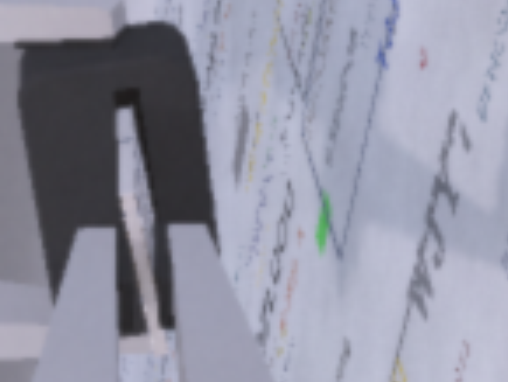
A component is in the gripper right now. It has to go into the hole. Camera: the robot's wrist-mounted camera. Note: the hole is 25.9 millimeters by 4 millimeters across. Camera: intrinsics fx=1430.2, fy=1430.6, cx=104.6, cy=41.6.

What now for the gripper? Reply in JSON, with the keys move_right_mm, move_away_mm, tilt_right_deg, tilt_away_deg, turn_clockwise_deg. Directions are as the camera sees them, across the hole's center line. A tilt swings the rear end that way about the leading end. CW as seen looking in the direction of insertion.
{"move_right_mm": 0.0, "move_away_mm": -2.1, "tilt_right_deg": 2, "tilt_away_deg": 3, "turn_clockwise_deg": 3}
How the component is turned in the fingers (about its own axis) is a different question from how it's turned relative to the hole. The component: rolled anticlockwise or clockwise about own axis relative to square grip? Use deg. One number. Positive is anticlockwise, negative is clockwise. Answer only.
9
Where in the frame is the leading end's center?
(139, 180)
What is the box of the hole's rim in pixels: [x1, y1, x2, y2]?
[112, 86, 160, 243]
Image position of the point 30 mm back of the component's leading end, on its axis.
(144, 270)
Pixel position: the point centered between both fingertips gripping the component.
(142, 246)
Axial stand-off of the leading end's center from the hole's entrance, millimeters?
0.8 mm
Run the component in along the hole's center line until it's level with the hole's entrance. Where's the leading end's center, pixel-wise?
(139, 178)
